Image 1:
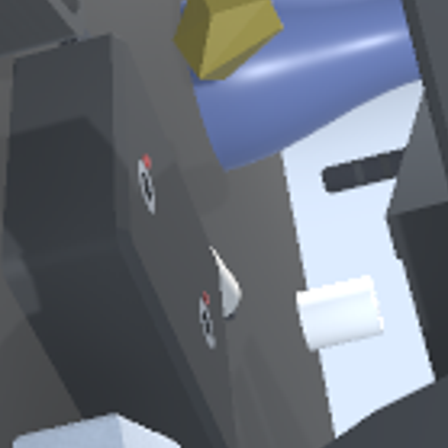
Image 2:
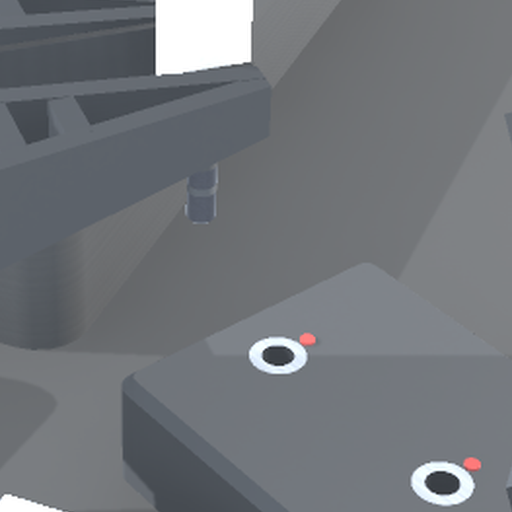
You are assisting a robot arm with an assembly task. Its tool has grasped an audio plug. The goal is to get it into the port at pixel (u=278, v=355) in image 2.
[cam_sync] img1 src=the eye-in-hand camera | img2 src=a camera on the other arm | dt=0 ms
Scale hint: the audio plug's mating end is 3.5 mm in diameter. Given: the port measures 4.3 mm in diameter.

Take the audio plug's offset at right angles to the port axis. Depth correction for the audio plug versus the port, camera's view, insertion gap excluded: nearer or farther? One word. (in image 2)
farther
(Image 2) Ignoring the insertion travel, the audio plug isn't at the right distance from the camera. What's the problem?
It's too close to the camera.
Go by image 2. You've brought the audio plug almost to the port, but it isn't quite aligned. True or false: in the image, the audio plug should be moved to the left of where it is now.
False
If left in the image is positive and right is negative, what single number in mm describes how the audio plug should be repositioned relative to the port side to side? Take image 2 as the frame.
-10.0 mm
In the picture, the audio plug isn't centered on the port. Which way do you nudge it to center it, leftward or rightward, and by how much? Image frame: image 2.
Rightward, 10.0 mm
